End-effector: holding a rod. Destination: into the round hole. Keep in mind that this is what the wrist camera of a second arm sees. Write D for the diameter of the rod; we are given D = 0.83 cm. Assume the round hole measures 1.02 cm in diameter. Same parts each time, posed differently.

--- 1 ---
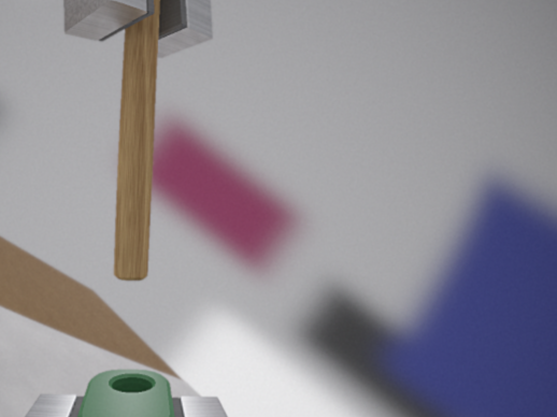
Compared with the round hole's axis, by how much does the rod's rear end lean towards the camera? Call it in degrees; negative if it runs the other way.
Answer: 0

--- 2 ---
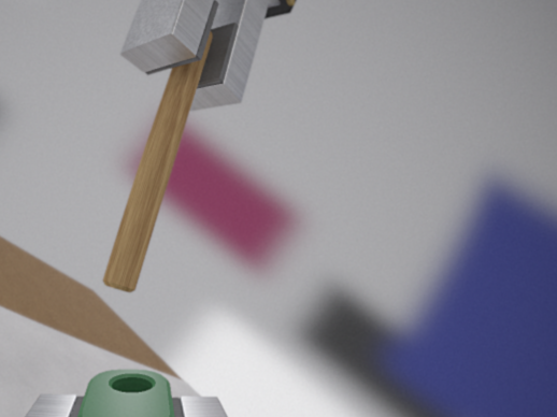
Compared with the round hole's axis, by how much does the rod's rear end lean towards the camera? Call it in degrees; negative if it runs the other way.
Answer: -14

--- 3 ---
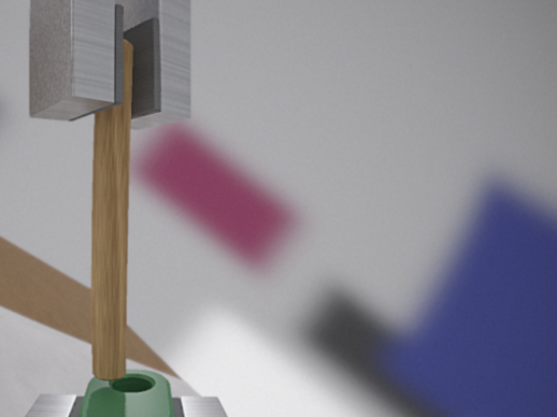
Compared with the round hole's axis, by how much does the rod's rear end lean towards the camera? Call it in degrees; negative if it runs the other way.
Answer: 0

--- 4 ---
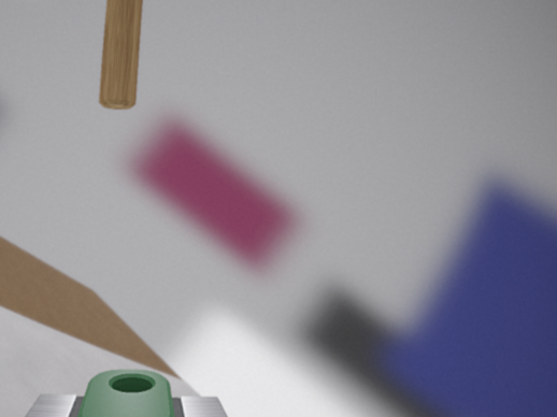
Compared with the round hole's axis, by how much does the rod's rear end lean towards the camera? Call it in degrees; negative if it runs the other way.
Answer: 4

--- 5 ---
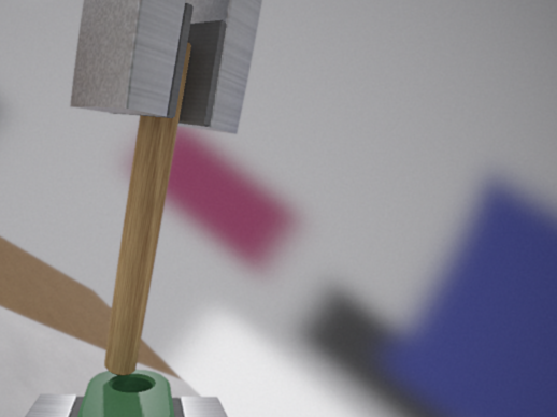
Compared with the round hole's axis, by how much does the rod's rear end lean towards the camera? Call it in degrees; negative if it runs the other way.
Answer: 10
